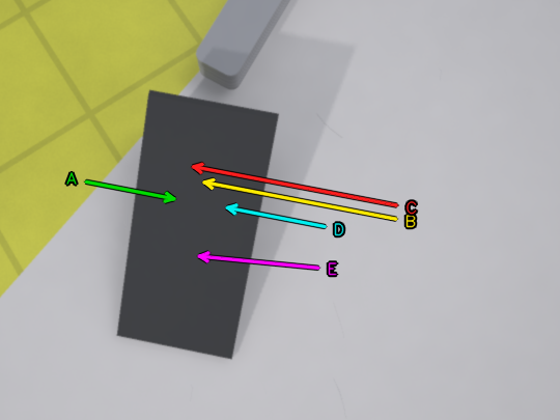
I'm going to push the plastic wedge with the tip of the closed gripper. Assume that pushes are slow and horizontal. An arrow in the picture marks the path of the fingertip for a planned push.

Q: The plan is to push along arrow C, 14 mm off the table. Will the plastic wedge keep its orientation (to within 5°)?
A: No
